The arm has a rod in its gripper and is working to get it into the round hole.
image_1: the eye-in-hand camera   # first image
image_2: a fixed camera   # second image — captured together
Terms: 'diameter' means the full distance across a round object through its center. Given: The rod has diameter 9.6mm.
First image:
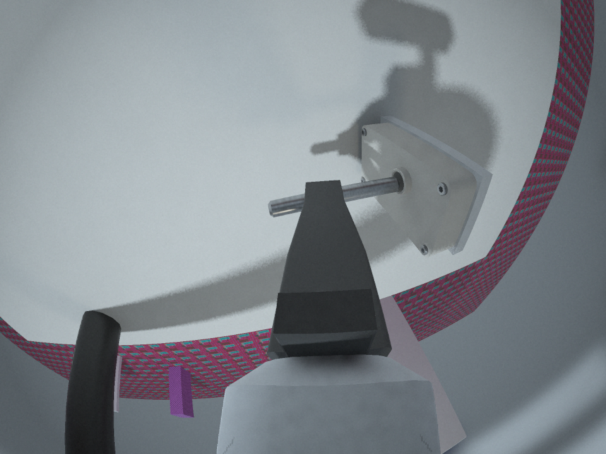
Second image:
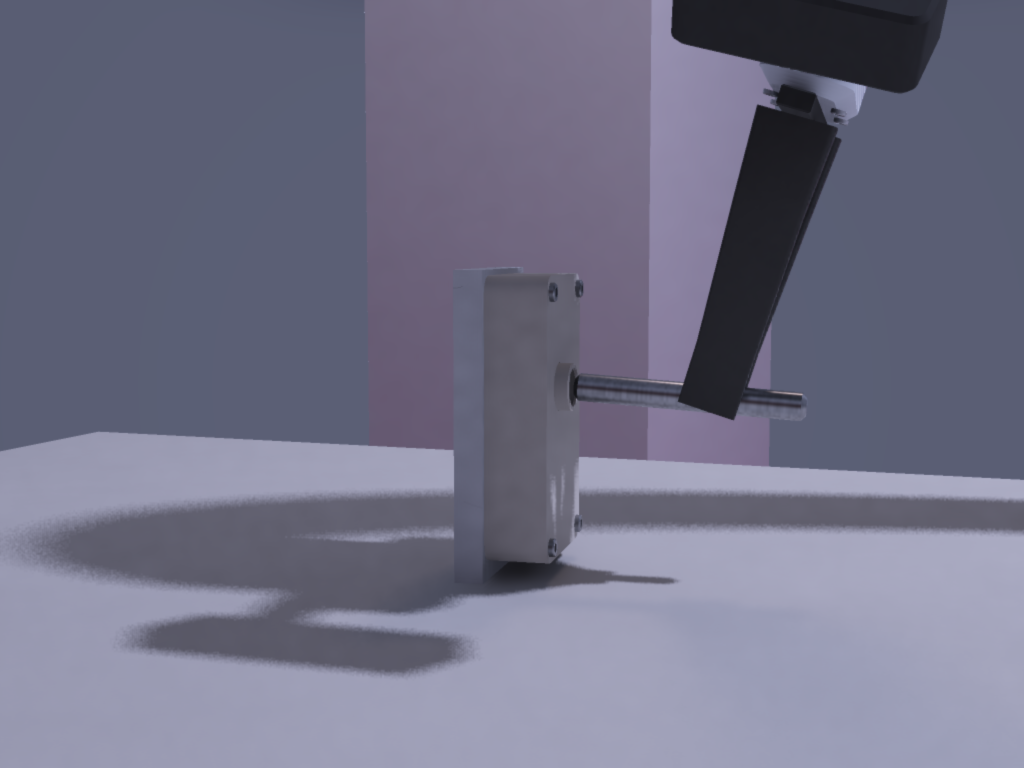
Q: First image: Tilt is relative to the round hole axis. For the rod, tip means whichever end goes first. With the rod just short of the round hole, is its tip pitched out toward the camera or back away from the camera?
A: Out toward the camera
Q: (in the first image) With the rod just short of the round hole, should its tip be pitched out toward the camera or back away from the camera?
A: Back away from the camera
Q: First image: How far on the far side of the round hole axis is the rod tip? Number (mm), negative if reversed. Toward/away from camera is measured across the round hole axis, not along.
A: +0.8
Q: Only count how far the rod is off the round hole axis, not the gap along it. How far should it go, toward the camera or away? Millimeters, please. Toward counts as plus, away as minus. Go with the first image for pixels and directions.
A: +0.8 mm
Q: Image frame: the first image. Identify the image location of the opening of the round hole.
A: (397, 181)
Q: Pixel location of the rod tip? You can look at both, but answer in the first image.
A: (396, 183)
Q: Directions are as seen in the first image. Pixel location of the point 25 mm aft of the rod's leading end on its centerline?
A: (359, 190)
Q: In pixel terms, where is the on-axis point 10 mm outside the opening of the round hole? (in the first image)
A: (383, 184)
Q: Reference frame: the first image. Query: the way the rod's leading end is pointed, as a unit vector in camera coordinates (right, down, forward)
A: [0.97, -0.22, 0.07]
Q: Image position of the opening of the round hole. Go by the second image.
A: (573, 387)
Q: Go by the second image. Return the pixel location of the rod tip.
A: (575, 386)
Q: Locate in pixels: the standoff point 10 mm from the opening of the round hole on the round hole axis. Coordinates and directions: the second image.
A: (602, 387)
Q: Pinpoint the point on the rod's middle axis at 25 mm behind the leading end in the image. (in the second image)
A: (647, 393)
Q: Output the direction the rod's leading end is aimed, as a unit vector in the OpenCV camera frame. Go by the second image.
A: [-0.97, -0.09, 0.23]
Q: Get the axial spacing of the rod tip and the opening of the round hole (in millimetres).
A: 0.3 mm
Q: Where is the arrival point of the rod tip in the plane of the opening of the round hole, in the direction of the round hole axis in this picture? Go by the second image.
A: (574, 386)
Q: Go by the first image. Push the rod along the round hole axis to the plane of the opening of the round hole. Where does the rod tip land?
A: (397, 183)
